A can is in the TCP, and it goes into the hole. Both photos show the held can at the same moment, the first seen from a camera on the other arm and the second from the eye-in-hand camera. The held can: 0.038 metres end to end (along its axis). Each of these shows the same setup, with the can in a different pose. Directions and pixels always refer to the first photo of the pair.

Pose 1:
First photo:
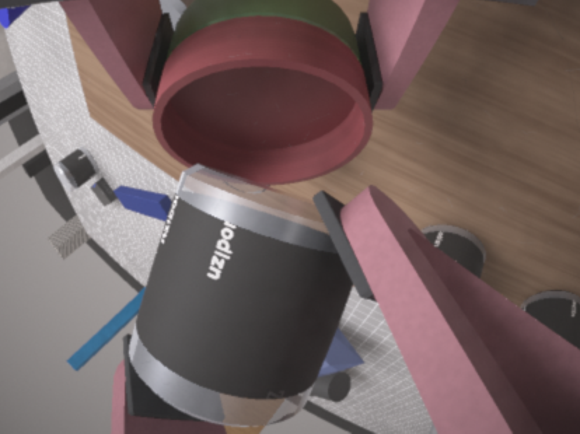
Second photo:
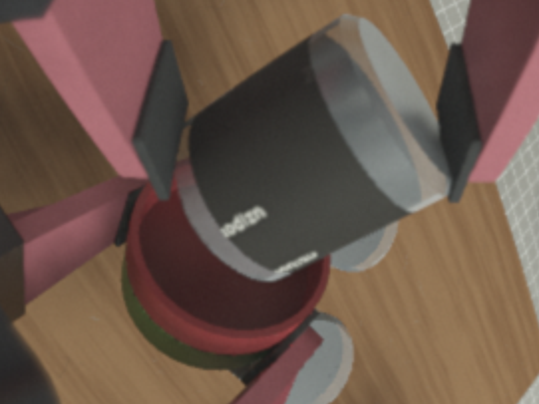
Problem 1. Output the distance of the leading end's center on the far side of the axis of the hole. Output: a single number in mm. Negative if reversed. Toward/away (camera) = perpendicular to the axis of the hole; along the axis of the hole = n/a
-2.8
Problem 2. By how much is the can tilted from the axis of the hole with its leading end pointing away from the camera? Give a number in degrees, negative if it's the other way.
-26
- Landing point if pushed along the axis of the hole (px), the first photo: [279, 129]

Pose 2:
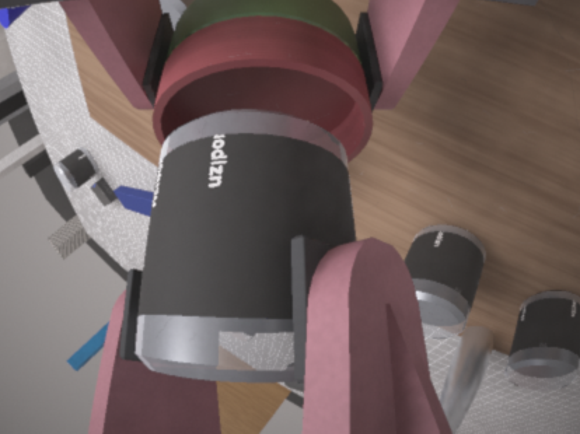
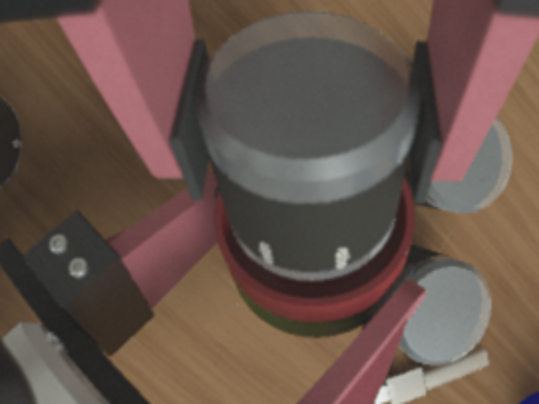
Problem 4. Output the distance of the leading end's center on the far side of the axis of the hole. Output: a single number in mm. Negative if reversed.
-1.9
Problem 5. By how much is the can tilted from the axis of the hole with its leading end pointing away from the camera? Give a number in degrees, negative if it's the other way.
0
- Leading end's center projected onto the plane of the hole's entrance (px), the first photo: [254, 132]

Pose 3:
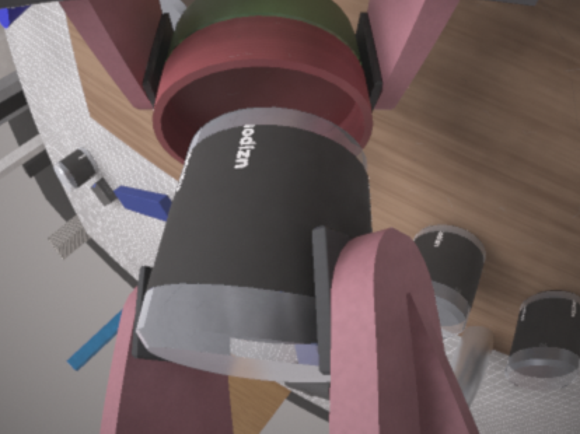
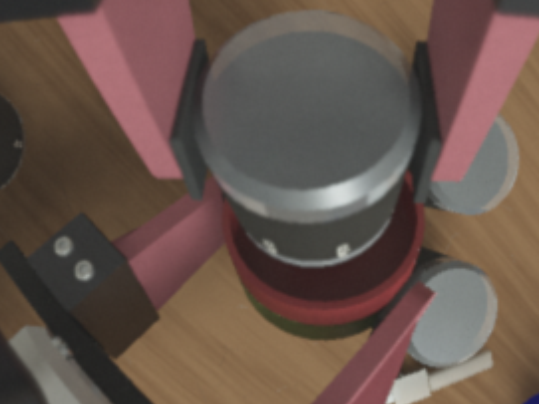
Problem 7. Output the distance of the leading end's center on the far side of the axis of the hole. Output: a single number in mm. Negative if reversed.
+0.8
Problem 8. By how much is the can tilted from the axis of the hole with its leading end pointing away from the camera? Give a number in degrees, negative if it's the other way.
+9
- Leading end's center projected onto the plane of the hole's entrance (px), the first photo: [278, 139]
